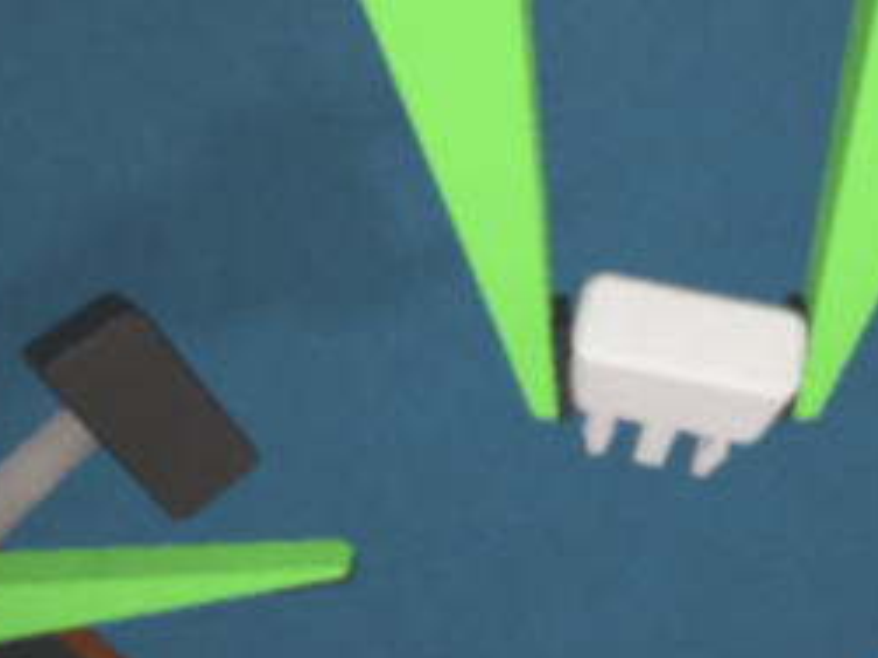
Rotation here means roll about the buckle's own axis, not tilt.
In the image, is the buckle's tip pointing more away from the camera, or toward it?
Away
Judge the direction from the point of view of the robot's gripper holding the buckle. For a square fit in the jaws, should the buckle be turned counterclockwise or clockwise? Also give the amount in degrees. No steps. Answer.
11° counterclockwise
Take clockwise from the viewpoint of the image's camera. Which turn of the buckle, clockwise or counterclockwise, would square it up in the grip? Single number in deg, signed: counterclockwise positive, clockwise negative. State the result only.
11
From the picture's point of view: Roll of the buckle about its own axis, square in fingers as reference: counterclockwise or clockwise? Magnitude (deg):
11° clockwise
